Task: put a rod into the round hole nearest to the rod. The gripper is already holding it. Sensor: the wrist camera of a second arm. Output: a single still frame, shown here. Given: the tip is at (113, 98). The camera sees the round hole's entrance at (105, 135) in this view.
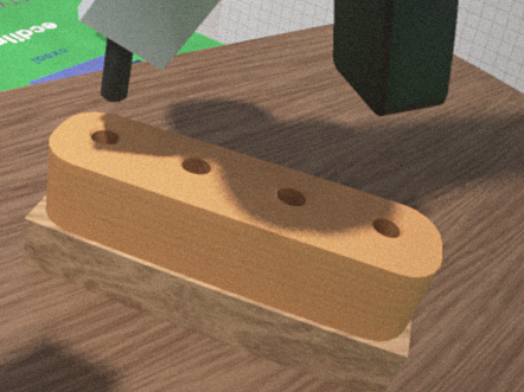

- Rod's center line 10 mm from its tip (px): (117, 64)
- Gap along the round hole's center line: 10.1 mm
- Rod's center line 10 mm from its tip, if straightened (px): (116, 64)
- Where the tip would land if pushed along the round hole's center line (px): (109, 130)

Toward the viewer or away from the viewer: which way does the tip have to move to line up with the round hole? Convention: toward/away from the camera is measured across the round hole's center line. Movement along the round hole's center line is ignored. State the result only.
Toward

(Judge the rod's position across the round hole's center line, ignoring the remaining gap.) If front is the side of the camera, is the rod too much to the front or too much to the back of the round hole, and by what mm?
Too much to the back, 2.7 mm.
